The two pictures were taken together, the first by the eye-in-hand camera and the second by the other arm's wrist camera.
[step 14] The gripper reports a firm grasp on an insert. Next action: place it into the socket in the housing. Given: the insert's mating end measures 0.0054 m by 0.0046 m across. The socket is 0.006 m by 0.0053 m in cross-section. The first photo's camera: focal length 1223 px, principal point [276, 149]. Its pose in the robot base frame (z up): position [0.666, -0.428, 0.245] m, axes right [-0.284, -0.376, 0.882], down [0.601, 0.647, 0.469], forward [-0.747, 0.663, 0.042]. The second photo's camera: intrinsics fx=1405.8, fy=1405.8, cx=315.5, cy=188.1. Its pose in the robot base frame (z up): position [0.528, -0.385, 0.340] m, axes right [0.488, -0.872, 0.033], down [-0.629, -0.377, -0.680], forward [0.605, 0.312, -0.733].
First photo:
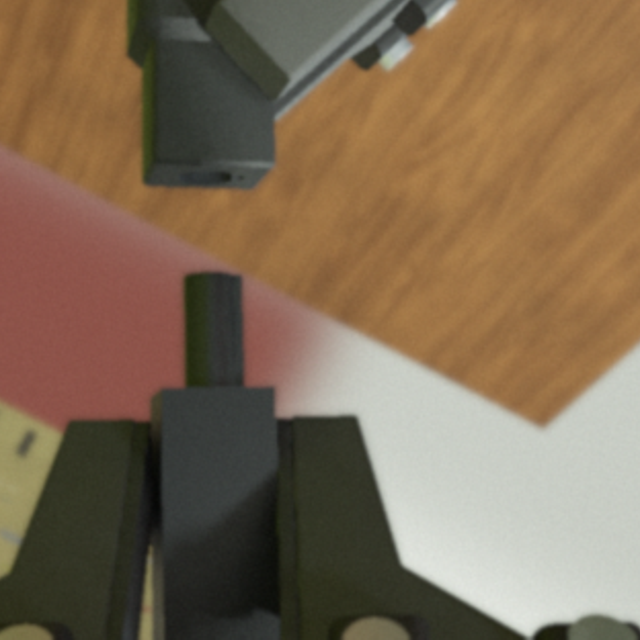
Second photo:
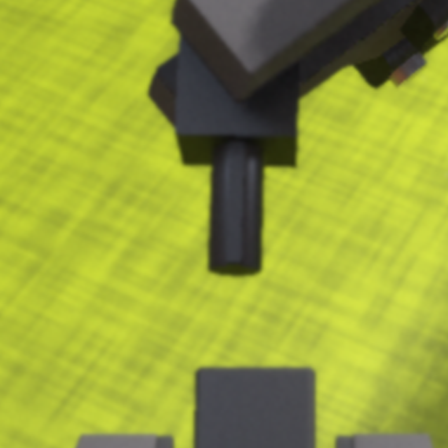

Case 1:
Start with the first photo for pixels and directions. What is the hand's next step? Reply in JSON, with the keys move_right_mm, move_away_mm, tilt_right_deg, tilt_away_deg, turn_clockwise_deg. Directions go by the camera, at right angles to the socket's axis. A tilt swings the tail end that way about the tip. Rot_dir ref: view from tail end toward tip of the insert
{"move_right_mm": 0.0, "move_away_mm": -2.1, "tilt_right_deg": -1, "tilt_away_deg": 1, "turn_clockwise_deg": 1}
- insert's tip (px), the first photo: [208, 275]
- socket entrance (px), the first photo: [206, 177]
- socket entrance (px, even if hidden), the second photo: [257, 375]
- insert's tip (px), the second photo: [234, 271]
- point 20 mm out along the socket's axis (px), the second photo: [260, 142]
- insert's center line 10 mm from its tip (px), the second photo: [238, 156]
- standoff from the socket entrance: 8.6 mm
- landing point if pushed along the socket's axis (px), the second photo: [233, 374]
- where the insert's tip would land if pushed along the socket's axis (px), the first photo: [207, 182]
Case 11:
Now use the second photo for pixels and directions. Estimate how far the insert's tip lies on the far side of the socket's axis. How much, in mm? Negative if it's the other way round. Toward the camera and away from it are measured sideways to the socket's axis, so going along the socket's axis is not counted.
-0.3
